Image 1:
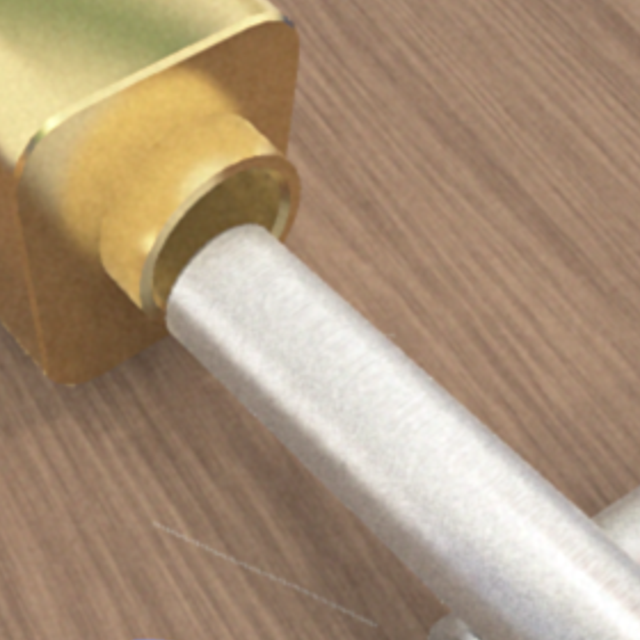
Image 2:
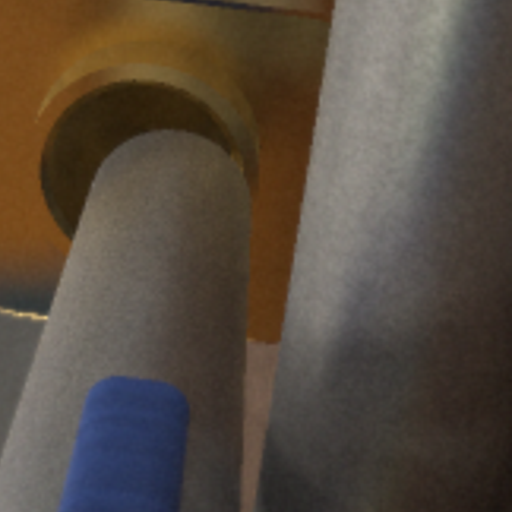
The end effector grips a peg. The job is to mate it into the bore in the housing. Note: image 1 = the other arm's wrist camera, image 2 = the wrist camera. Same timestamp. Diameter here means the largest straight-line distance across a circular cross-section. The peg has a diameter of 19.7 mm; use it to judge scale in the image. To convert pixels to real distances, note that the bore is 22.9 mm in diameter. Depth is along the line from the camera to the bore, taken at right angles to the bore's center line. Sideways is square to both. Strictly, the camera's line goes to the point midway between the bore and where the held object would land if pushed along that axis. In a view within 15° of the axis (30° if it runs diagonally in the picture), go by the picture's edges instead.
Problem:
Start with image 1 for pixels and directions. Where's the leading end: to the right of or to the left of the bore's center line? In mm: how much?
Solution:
4.1 mm left

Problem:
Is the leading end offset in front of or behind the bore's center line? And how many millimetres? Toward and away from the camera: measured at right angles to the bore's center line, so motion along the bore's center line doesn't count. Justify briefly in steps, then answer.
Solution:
Image 1: leading end at (215, 279), bore at (222, 245)
Image 2: leading end at (171, 204), bore at (141, 177)
Let g be the gap along the axis, d the offset away from image 1's camera, and s the offset to the right in image 1
s ≈ -4.1 mm
In image 1 it looks 2.5 mm out along the axis: 0.86 g + 0.51 d + 0.01 s = 2.5
In image 2 it looks 4.2 mm across the axis (right is positive): 0.82 d - 0.57 s = 4.2
Solving: g = 1.6 mm, d = 2.3 mm
Answer: 2.3 mm behind

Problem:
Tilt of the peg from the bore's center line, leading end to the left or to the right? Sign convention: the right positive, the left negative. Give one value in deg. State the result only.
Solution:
-2
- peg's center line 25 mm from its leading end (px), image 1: (335, 392)
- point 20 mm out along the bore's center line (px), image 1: (314, 338)
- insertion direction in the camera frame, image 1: [-0.62, -0.72, 0.32]
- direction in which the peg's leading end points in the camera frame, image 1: [-0.65, -0.69, 0.32]
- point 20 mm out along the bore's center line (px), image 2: (128, 244)
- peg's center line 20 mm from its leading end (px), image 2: (159, 268)
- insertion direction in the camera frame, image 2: [0.01, -0.43, 0.90]
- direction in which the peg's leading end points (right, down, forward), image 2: [0.02, -0.40, 0.92]
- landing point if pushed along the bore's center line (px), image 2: (171, 199)
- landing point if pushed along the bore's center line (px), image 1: (207, 272)

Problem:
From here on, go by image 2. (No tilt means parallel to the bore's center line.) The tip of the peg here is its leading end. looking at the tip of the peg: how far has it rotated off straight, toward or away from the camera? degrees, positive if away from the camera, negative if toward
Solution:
+2°

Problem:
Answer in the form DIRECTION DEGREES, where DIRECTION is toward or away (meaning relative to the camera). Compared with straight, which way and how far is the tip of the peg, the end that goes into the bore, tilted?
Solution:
away 2

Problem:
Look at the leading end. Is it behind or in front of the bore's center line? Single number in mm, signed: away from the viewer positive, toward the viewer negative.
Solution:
2.2

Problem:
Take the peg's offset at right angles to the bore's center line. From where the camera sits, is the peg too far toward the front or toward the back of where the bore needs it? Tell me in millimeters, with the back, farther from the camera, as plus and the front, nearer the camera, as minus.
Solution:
+2.2 mm
